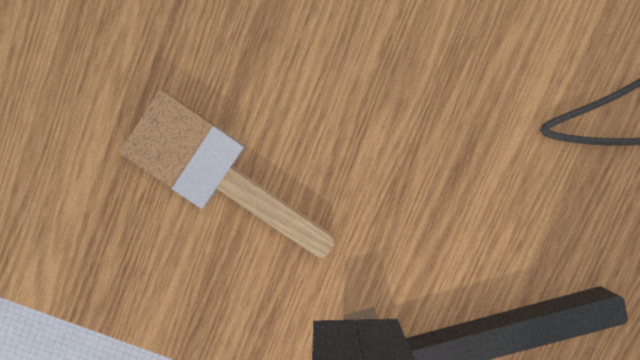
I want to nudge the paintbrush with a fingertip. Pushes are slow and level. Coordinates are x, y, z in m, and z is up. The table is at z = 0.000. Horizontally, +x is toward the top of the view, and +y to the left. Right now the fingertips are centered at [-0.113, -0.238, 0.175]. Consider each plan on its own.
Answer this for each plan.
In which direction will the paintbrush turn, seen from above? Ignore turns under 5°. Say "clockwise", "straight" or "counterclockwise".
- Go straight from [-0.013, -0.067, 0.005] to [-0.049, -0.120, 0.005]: straight
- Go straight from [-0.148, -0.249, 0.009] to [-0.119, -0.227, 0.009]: straight
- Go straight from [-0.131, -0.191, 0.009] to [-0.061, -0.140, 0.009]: straight
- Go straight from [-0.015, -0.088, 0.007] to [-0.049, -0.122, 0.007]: straight
